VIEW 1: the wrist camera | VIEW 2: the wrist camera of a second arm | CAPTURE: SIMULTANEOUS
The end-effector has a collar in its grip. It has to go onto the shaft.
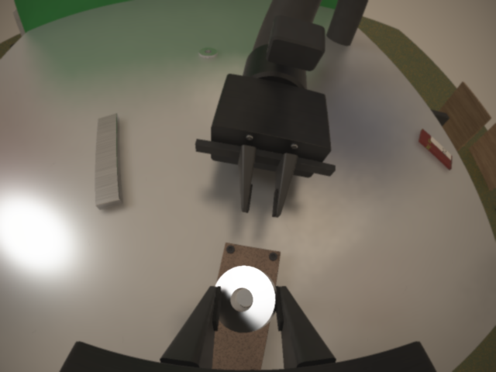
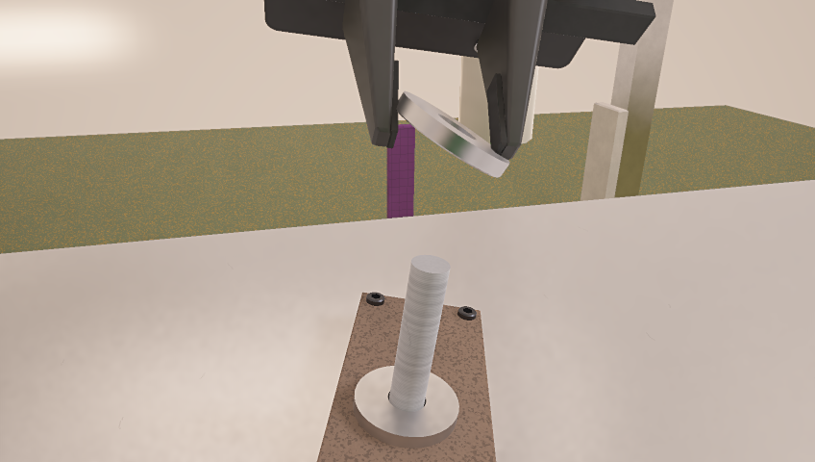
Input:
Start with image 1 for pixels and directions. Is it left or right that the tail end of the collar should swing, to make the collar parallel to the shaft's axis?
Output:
right
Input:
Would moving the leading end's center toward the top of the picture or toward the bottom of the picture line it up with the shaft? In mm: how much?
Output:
up, 2.6 mm
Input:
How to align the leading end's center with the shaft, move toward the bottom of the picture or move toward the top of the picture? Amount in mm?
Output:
up, 2.6 mm
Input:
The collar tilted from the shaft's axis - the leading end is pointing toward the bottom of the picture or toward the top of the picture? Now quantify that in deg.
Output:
up, 1 deg
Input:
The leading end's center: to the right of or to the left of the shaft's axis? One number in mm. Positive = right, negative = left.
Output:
0.6
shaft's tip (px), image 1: (245, 297)
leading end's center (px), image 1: (245, 299)
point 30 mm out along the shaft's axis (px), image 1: (244, 294)
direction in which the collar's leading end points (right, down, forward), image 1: [0.42, 0.44, 0.79]
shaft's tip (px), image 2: (430, 263)
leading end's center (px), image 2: (447, 141)
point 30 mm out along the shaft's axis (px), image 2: (451, 147)
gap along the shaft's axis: 30.6 mm
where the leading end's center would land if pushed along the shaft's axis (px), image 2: (427, 258)
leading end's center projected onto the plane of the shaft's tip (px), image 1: (246, 302)
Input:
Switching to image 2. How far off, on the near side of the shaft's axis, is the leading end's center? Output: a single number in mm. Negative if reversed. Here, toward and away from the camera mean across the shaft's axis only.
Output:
-2.4
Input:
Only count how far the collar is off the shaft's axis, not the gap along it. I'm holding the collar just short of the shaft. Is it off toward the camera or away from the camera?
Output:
It's off away from the camera.
